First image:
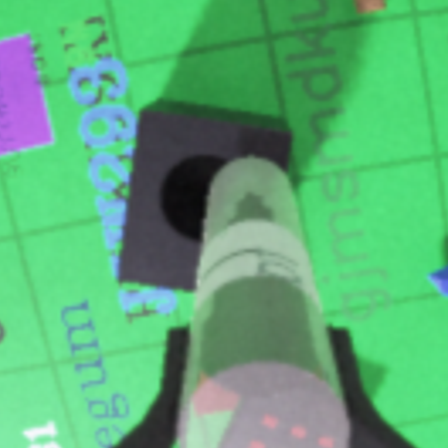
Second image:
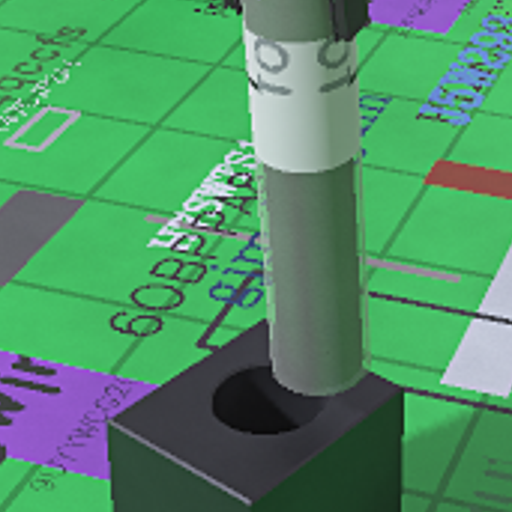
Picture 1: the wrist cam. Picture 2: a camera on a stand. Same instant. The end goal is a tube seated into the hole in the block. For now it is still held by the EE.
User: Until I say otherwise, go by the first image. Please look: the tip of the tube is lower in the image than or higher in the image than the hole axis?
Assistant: Higher
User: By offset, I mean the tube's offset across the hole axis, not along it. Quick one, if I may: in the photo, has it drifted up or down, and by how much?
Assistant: Up, 3.0 mm
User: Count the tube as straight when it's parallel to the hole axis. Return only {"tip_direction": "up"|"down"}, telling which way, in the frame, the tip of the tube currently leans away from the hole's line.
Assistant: {"tip_direction": "up"}
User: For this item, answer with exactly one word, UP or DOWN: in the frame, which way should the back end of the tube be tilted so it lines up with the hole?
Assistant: UP
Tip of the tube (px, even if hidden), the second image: x=321, y=366
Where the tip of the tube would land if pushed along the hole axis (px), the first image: x=250, y=189
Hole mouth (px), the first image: x=205, y=199
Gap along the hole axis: 0.0118 m
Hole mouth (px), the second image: x=268, y=396
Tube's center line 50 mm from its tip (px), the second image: x=310, y=187
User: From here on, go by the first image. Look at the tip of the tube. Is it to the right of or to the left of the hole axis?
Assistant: Right
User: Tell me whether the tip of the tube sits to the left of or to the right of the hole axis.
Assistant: Right
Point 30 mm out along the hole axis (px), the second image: x=266, y=290
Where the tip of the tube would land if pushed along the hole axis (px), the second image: x=322, y=407
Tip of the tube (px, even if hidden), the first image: x=250, y=196
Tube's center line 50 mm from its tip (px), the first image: x=254, y=255
